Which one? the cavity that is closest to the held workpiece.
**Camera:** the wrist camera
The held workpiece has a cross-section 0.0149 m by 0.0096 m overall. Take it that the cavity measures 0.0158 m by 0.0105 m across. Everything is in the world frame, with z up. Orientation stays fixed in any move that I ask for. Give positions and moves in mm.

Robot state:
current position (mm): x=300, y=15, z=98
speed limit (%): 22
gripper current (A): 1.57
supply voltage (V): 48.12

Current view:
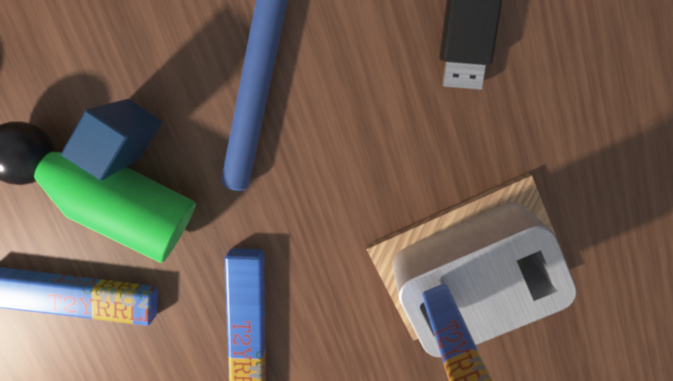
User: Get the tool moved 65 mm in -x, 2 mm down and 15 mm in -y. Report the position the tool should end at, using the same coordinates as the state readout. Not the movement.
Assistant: x=235, y=0, z=96
